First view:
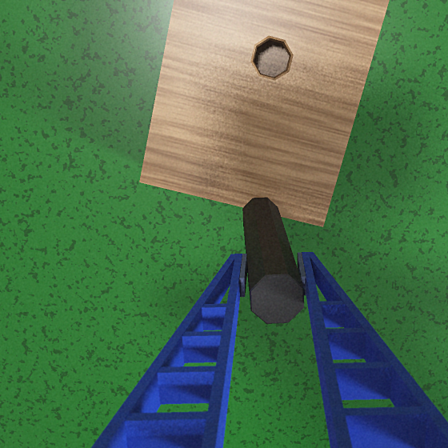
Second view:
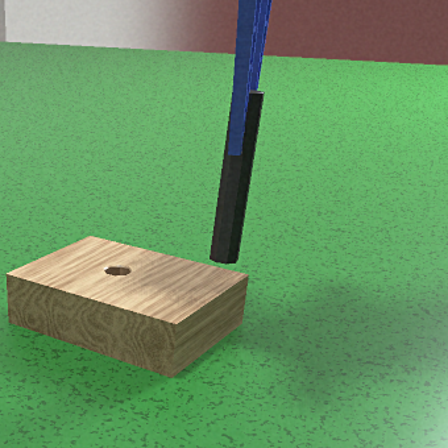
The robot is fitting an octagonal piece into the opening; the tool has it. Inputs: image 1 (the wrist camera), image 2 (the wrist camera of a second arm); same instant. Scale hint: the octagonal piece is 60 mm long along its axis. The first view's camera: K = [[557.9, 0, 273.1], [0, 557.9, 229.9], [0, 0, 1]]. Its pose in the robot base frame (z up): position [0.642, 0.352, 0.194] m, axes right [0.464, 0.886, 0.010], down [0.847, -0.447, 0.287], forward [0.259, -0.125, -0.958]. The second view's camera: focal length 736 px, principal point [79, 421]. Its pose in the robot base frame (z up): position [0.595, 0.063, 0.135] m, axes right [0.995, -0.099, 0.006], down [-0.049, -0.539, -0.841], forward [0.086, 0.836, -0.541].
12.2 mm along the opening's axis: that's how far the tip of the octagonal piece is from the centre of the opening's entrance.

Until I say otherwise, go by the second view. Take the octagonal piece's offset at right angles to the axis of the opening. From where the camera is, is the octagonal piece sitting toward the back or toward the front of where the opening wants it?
front

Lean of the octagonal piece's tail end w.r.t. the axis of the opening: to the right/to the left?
Right

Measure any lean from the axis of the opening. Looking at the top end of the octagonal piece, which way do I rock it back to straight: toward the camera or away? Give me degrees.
Toward the camera, 3°

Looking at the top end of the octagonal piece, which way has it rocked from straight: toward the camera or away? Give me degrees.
Away from the camera, 3°

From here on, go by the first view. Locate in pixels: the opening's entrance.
[271, 58]

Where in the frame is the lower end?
[260, 214]

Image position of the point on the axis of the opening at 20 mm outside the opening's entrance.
[272, 57]

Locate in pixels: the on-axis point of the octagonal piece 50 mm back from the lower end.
[273, 280]

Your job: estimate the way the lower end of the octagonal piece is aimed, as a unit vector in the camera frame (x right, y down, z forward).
[-0.08, -0.30, 0.95]

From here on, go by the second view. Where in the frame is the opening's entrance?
[117, 270]

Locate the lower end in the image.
[223, 259]

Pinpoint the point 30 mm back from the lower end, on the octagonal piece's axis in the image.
[235, 179]

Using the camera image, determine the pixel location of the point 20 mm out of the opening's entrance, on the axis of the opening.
[119, 223]

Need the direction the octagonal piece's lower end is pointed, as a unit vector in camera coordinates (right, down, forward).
[-0.05, 0.87, 0.49]

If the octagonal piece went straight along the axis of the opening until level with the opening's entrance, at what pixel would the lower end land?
[220, 289]

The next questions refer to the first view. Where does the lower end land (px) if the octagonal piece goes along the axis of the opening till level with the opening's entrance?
[260, 204]
